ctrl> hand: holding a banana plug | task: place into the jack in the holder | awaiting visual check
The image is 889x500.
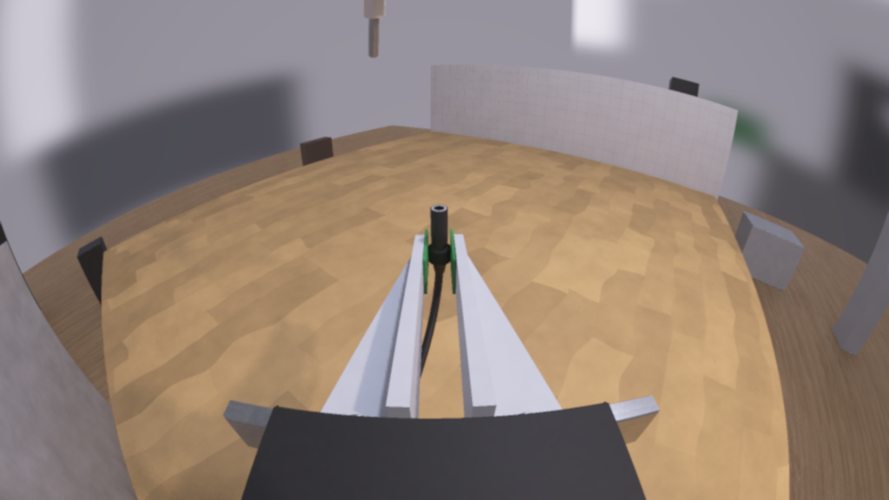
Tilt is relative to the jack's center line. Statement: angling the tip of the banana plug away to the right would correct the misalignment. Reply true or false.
true
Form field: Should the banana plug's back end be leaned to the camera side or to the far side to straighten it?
The back end should be leaned 25° to the far side.
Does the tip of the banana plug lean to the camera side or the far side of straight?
It leans to the far side, by 25°.
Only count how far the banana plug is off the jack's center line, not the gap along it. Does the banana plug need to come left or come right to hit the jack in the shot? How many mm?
Right, 25.0 mm
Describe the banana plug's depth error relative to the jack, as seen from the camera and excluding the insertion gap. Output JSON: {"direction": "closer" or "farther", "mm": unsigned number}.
{"direction": "farther", "mm": 11.4}
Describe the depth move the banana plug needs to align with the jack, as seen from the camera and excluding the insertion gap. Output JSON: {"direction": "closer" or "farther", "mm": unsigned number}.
{"direction": "closer", "mm": 11.4}
